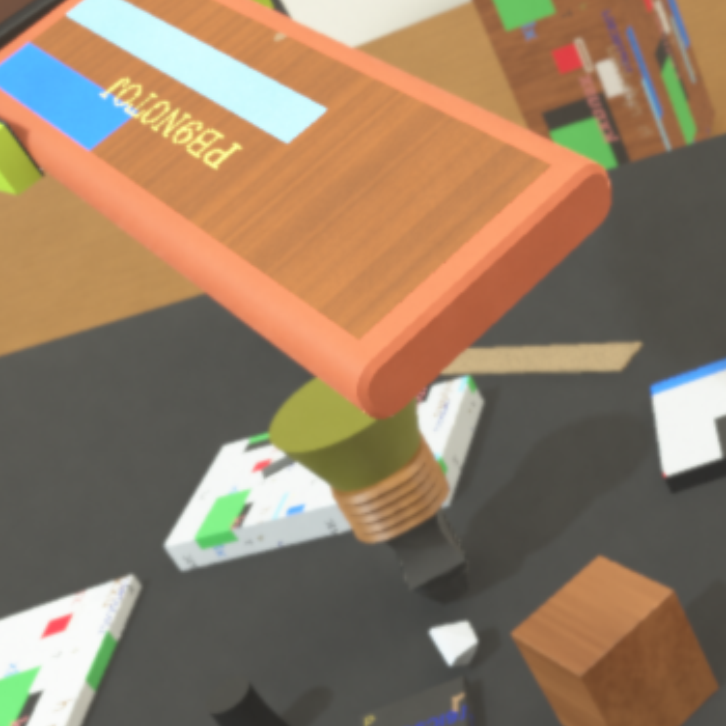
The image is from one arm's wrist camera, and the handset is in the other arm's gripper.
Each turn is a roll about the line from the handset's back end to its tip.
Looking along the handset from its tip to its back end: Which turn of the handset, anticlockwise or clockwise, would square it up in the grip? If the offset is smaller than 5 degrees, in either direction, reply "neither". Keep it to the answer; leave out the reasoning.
neither
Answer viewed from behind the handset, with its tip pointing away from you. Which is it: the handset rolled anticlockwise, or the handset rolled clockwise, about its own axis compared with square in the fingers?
Clockwise
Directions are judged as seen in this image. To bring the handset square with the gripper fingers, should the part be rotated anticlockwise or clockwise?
Clockwise
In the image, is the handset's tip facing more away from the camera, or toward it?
Toward
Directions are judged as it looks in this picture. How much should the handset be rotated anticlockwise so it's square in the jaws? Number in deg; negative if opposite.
-2
